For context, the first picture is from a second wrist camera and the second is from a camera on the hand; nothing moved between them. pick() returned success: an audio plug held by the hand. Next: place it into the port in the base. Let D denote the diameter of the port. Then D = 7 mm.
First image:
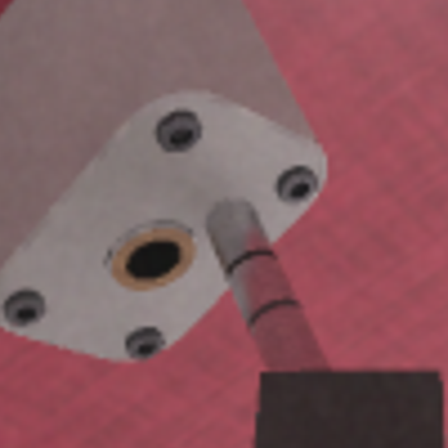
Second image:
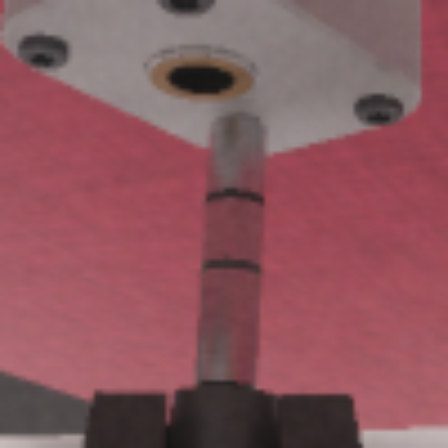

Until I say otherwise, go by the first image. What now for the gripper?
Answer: Shift the audio plug 10.2 mm to the left and 2.8 mm away from the viewer. Then guide it straight in.
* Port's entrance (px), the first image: (153,260)
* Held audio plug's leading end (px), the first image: (227,213)
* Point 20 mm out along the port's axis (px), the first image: (206,392)
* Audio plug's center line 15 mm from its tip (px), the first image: (270,308)
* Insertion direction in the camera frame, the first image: [-0.44, -0.70, 0.56]
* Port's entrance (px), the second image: (201,79)
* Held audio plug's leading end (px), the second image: (239,121)
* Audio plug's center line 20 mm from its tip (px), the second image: (229,300)
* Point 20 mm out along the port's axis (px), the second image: (188,270)
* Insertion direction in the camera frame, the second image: [0.02, -0.95, 0.32]
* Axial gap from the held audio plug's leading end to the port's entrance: 0.2 mm
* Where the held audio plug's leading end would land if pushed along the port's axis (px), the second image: (239,119)
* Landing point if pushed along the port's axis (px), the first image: (227,212)
